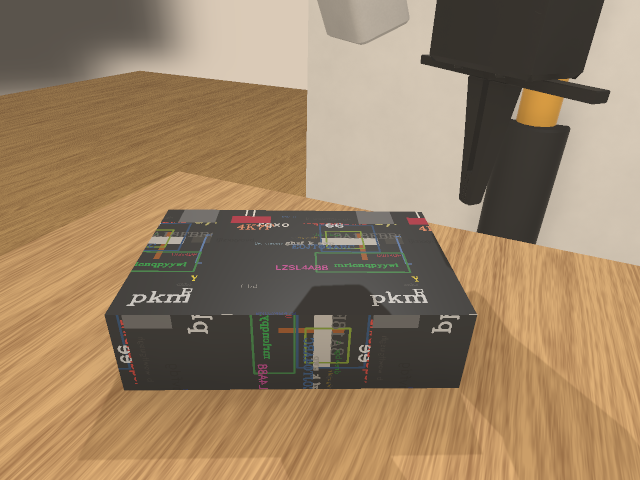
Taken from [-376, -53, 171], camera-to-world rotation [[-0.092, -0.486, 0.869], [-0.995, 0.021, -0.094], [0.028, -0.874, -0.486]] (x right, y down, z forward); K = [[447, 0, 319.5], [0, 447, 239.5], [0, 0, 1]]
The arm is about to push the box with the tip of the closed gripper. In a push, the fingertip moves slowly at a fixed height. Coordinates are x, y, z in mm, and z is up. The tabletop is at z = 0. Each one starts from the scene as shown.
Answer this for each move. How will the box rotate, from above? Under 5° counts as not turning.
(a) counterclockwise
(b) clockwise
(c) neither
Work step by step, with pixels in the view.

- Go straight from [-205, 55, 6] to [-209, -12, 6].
Center of mass: [295, 287]
Path: [57, 370] to [197, 369]
Looking along the push, its line passes 46 mm right of the center of mass.
Pushing on the right turns it counterclockwise.
Answer: a

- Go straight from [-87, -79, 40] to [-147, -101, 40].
Center of mass: [295, 287]
Path: [313, 203] to [357, 243]
Looking along the push, its line passes 42 mm left of the center of mass.
Pushing on the left turns it clockwise.
Answer: b
